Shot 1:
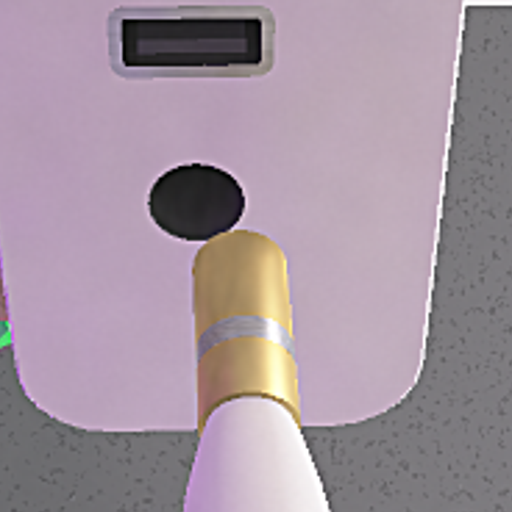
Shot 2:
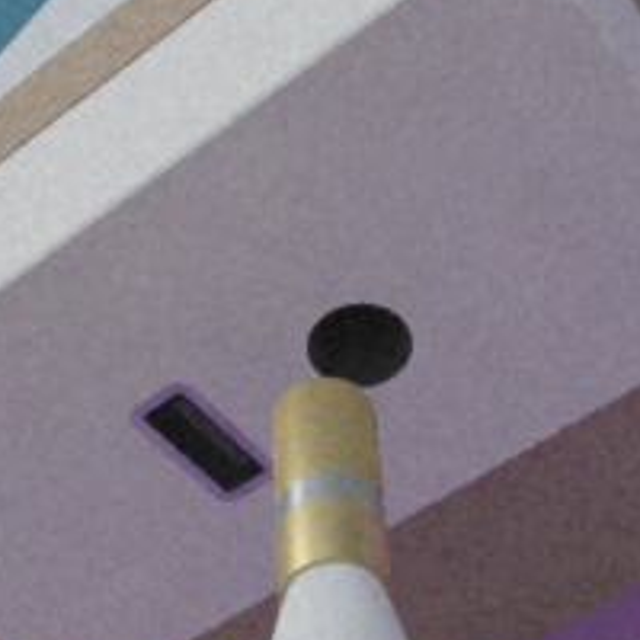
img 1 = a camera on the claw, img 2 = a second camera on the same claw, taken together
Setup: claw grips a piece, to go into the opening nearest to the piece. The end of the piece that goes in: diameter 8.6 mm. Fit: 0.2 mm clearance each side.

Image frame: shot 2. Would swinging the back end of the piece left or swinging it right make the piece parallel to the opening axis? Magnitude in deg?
0°
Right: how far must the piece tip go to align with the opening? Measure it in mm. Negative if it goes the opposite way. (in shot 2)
3.5
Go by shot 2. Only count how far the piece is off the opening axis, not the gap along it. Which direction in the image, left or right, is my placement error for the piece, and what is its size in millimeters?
Left, 3.5 mm
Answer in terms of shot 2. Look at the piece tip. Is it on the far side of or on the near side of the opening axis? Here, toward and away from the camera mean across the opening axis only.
near side
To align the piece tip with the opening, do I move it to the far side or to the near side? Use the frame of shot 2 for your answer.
far side
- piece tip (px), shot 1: (239, 264)
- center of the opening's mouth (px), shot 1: (196, 203)
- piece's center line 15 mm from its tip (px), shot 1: (246, 379)
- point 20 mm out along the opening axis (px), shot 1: (201, 344)
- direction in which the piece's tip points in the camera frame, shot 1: [-0.06, -0.77, 0.63]
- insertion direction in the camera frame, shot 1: [-0.06, -0.77, 0.64]
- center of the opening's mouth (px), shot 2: (359, 346)
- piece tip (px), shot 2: (324, 416)
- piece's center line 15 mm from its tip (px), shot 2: (332, 543)
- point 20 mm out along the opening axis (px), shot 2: (373, 505)
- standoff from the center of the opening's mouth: 11.3 mm
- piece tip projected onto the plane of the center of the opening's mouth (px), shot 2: (318, 329)
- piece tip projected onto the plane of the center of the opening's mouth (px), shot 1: (234, 188)
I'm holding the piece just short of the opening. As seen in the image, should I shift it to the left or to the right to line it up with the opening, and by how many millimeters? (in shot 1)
To the left, 3.8 mm
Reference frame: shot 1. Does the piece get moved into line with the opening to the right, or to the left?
left
